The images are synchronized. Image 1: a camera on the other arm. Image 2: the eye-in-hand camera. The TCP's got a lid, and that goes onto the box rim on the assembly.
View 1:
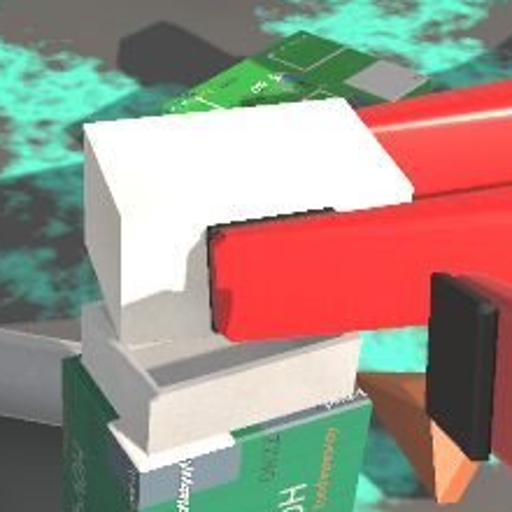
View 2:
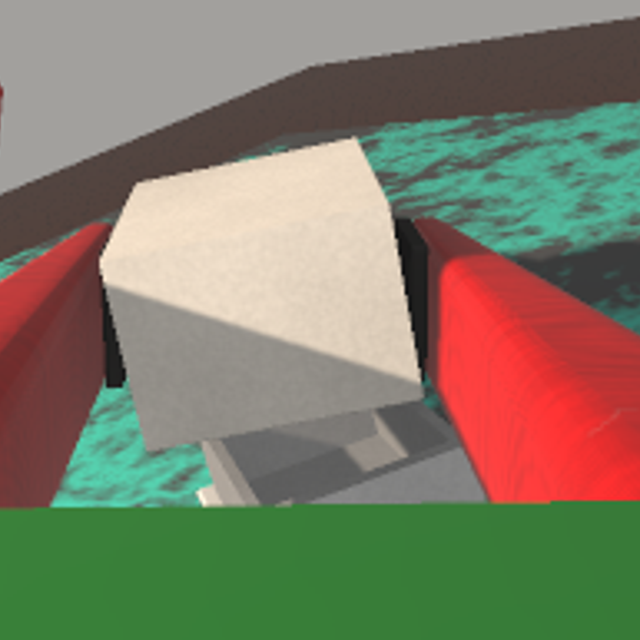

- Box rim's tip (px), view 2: [316, 426]

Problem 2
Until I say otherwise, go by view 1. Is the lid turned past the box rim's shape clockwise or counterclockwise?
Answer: clockwise

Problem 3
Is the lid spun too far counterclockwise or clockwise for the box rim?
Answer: Clockwise
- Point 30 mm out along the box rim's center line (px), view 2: [258, 217]
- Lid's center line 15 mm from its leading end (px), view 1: [237, 199]

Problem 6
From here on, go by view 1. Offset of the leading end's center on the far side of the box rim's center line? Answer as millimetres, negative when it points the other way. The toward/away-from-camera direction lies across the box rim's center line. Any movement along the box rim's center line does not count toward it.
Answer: -1.9
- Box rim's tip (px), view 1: [219, 320]
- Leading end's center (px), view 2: [280, 361]
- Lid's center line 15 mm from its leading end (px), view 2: [256, 253]
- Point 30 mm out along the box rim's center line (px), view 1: [232, 172]
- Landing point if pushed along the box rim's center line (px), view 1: [228, 328]
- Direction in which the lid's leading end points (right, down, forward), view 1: [0.04, 0.81, 0.59]

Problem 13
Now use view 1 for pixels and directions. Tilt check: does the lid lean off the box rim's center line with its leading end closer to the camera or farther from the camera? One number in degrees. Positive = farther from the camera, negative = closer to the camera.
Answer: -3

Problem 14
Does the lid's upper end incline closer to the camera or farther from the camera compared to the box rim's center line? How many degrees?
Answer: 3° farther
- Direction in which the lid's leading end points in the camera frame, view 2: [0.21, 0.94, 0.28]
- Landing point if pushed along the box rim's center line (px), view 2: [300, 433]
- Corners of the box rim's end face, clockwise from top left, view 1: [81, 305], [279, 252], [362, 337], [150, 398]
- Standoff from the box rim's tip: 10.7 mm
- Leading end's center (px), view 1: [232, 277]

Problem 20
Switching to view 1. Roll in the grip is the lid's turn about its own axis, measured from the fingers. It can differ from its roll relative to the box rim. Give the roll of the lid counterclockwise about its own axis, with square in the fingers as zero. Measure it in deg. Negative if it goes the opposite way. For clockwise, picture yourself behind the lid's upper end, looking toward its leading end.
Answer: 0

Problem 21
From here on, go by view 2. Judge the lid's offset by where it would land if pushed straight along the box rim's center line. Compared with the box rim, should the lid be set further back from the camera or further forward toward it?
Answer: Further back

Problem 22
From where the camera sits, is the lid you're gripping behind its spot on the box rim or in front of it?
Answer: In front

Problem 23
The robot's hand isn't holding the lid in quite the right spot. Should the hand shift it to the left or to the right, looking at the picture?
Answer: It should shift it to the right.

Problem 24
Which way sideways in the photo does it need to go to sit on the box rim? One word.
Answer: right
